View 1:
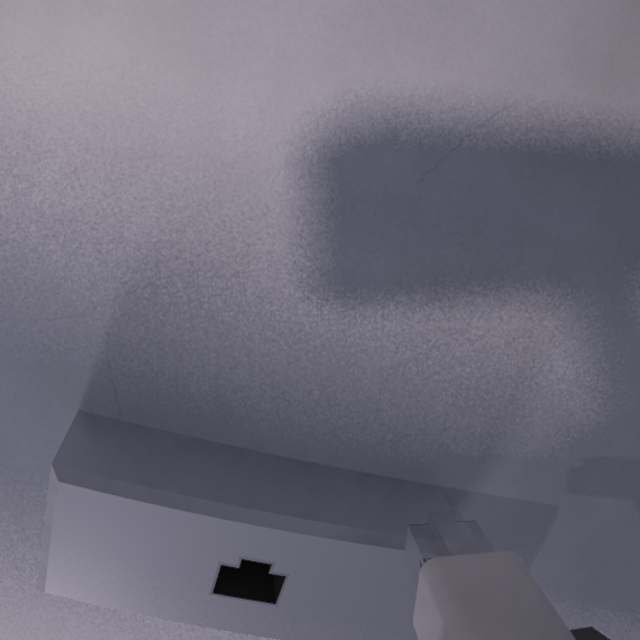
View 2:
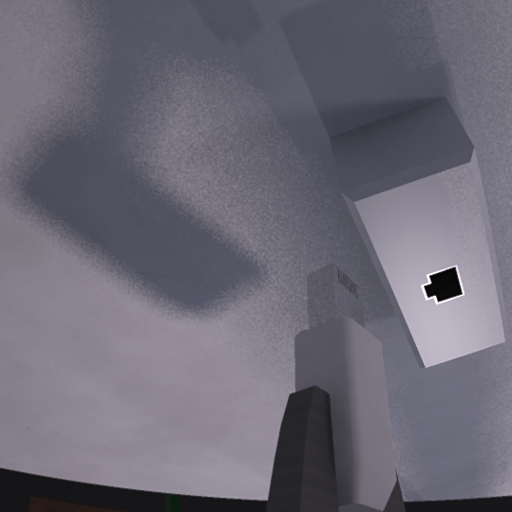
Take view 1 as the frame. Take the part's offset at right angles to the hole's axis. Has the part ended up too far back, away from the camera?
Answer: No
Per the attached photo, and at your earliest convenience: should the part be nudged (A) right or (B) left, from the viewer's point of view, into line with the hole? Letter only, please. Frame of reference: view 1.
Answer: B
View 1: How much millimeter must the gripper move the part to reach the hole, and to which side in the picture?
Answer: 34 mm to the left
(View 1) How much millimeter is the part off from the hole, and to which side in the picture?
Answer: 34 mm to the right
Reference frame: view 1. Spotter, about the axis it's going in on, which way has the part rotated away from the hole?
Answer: Counterclockwise
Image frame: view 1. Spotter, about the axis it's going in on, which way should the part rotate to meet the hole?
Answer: Clockwise
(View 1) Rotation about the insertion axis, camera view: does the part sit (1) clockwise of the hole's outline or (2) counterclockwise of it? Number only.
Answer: 2
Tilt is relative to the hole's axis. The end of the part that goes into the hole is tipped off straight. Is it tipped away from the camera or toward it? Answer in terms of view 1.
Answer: away
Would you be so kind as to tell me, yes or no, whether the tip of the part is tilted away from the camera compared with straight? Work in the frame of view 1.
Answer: Yes
